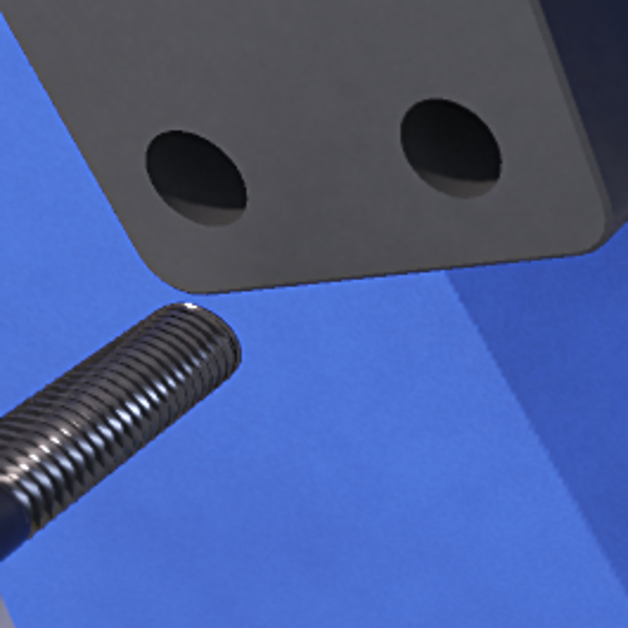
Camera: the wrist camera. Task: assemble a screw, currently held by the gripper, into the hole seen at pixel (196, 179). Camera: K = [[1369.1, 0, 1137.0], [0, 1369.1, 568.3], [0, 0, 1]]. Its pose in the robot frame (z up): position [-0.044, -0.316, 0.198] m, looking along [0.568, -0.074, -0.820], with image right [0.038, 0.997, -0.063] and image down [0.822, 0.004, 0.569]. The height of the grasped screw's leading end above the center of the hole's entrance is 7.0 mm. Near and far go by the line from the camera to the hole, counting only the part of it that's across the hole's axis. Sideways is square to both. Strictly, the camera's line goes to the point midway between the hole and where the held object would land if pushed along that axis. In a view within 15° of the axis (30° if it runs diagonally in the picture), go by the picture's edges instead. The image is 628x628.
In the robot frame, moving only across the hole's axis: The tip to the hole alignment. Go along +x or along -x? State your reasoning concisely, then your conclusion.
Move toward the bottom of the picture ≈ -11.0 mm, along [0.90, 0.43, 0.00]
Move to the far side ≈ -6.1 mm, along [0.43, -0.90, 0.00]
x: -11.0 × 0.9 + -6.1 × 0.43 = -12.5 mm
So: -x
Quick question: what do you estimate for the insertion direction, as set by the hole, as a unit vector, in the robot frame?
[0.00, 0.00, -1.00]
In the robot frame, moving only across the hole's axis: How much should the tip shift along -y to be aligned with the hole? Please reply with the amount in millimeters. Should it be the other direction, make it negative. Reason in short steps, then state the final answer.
Move toward the bottom of the picture ≈ -11.0 mm, along [0.90, 0.43, 0.00]
Move to the far side ≈ -6.1 mm, along [0.43, -0.90, 0.00]
y: -11.0 × 0.43 + -6.1 × -0.9 = 0.8 mm
So: -0.8
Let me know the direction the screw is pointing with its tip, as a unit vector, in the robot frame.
[0.01, -0.07, -1.00]
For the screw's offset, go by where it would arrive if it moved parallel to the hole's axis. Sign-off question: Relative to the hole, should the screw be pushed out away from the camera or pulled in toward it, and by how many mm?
In toward the camera, 6.1 mm
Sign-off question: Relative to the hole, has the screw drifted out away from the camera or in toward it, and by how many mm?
Out away from the camera, 6.1 mm
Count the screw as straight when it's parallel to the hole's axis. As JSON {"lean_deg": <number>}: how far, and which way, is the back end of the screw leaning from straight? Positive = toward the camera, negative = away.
{"lean_deg": 4}
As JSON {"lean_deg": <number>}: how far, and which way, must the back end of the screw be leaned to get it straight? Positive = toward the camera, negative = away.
{"lean_deg": -4}
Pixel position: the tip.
(198, 340)
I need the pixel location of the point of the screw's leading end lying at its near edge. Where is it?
(228, 322)
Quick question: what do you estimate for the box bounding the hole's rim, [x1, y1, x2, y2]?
[145, 130, 246, 226]
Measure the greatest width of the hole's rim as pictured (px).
117
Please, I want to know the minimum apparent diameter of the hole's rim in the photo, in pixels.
76
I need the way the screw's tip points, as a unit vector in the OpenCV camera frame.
[0.00, -0.56, 0.83]
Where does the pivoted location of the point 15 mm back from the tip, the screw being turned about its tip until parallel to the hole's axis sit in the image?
(85, 419)
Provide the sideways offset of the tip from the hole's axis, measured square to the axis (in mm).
12.6
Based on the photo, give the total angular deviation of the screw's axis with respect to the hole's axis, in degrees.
4
